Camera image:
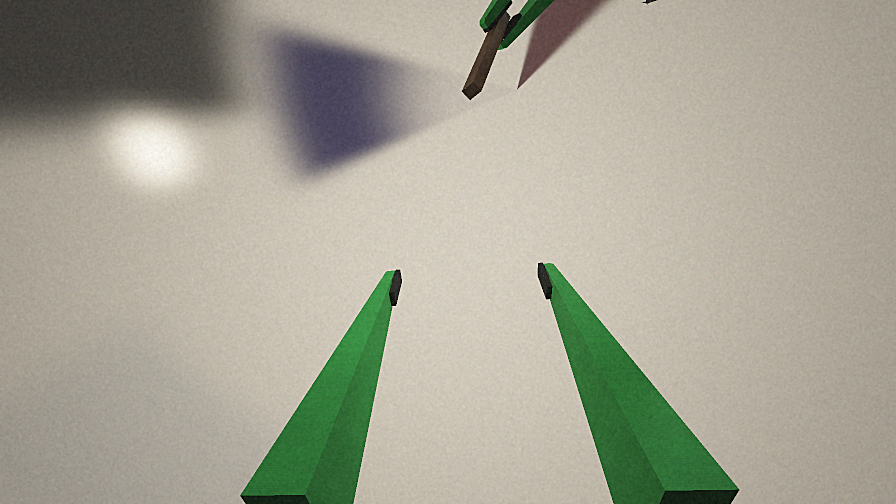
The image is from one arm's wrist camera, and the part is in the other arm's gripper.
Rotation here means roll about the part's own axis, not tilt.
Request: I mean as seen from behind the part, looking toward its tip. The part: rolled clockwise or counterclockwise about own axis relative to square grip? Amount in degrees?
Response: Clockwise, 2.5°
